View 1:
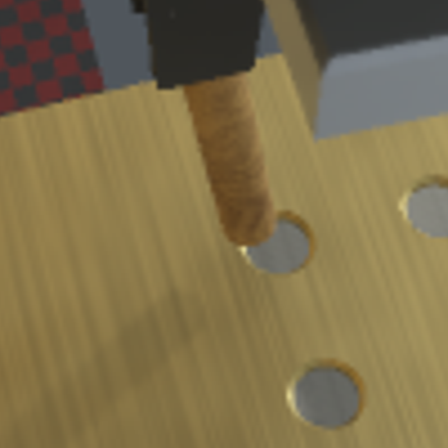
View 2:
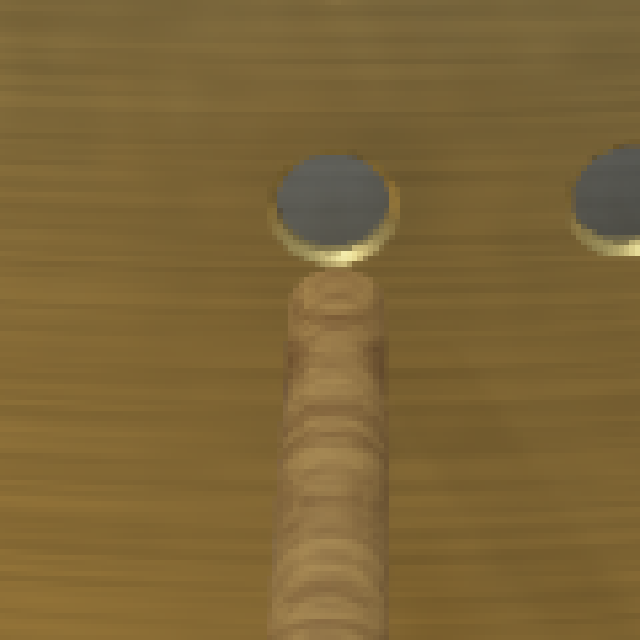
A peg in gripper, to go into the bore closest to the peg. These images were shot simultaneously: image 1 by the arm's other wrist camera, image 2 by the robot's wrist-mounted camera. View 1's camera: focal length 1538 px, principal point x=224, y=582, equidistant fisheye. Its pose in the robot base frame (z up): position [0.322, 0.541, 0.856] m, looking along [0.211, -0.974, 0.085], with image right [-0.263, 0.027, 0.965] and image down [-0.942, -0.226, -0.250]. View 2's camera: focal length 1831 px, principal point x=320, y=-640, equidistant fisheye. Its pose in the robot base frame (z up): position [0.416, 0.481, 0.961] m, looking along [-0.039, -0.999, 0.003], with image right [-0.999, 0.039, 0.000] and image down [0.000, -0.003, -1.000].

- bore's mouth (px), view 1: x=278, y=242
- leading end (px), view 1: x=248, y=222
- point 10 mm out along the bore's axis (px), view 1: x=281, y=208
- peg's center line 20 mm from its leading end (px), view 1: x=231, y=148
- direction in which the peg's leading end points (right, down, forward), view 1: [0.12, 0.25, 0.96]
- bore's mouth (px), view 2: x=333, y=208
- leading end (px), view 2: x=337, y=306
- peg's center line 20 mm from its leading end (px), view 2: x=333, y=476
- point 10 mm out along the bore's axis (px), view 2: x=334, y=264
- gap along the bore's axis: 9 mm
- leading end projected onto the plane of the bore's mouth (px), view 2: x=337, y=257
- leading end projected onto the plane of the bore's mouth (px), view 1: x=247, y=251

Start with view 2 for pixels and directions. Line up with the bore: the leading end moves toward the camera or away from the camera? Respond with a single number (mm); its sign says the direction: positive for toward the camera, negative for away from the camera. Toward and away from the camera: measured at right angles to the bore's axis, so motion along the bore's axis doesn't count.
5

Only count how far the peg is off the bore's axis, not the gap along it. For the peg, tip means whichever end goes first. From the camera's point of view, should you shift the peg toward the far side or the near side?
The near side

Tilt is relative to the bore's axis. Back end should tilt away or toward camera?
toward

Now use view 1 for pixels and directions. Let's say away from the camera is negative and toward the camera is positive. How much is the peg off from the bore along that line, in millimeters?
+2 mm
